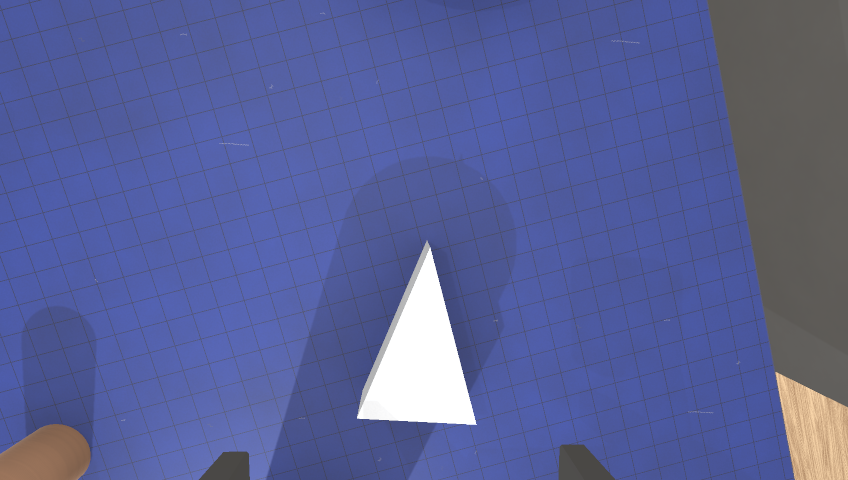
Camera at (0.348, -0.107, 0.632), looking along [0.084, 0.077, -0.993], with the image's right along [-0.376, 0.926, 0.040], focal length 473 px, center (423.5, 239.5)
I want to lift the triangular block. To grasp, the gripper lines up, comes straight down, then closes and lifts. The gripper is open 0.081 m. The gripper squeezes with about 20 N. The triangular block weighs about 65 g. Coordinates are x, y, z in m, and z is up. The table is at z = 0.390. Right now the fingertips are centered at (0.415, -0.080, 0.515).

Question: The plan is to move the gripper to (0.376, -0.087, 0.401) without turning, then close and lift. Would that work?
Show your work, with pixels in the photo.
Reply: Open fingertips: (339, 258) and (503, 257)
Their height above the table: 0.011 m
Way in: clear.
The fingers overlap it by 0.021 m from their tips.
Width at the pads: 0.009 m
Once gripped, the pads press on it about 20° from head-on.
Weight: about 65 g
Center of mass: (420, 353), 0.047 m horizontally from the middle of where it's gripped
The pads can hold that.
Answer: Yes.

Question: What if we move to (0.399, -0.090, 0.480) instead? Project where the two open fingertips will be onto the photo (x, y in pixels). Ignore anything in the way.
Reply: (272, 354) and (517, 351)

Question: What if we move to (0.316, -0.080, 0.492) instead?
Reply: (393, 124) and (666, 126)
